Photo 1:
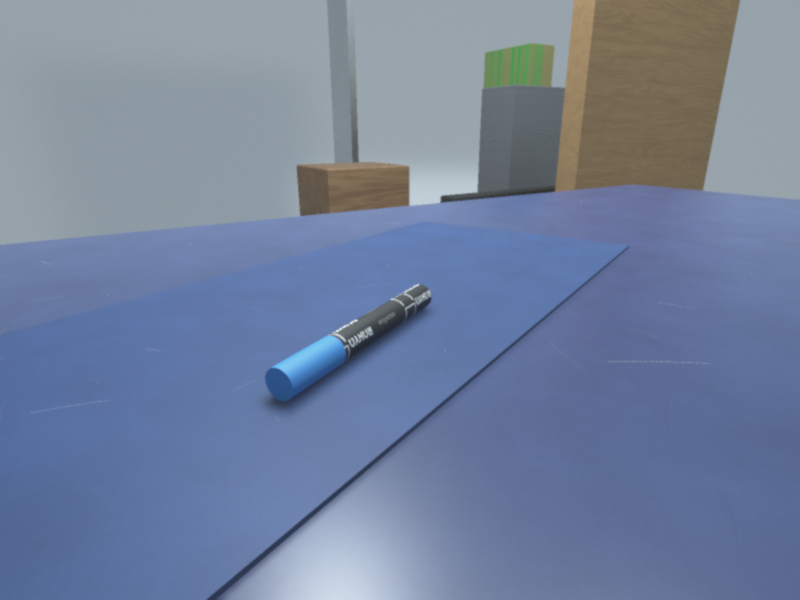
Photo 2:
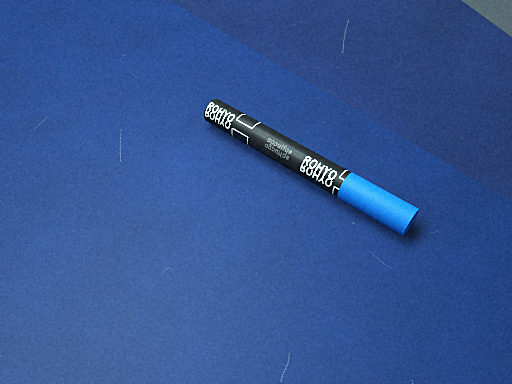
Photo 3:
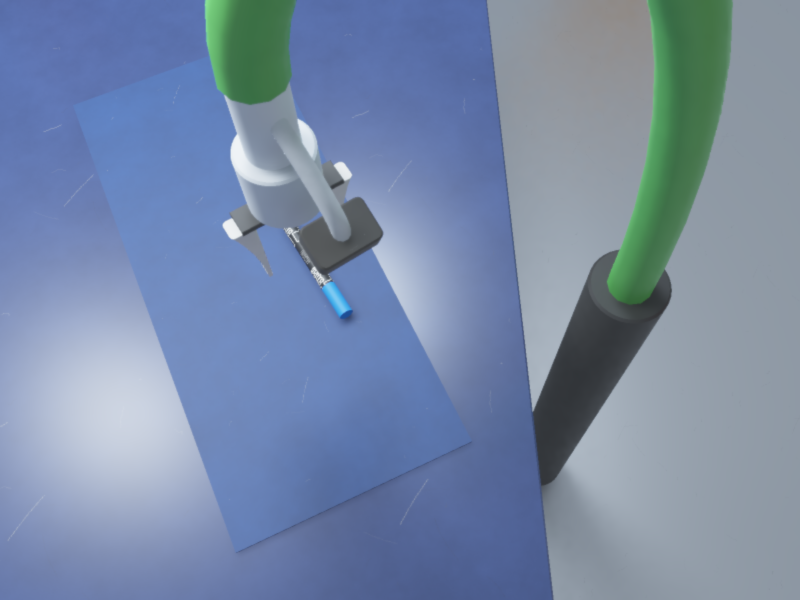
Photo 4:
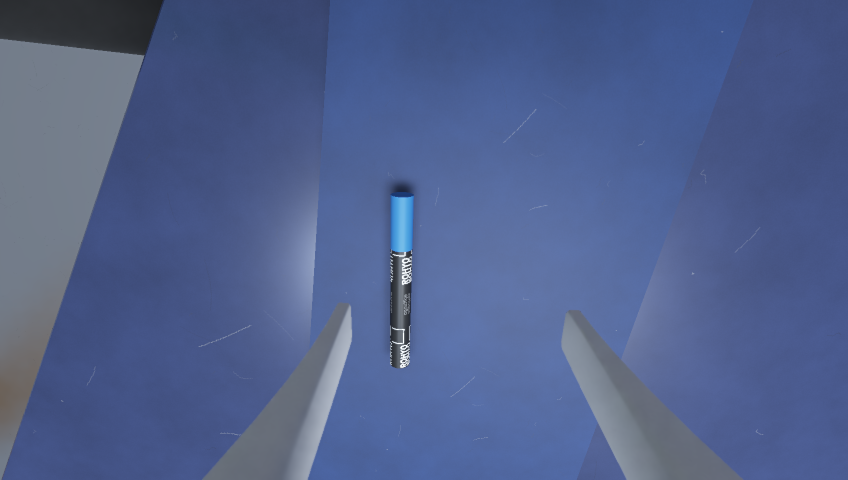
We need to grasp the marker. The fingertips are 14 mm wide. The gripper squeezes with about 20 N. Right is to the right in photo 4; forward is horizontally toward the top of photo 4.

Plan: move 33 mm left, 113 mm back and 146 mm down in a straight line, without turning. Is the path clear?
Yes
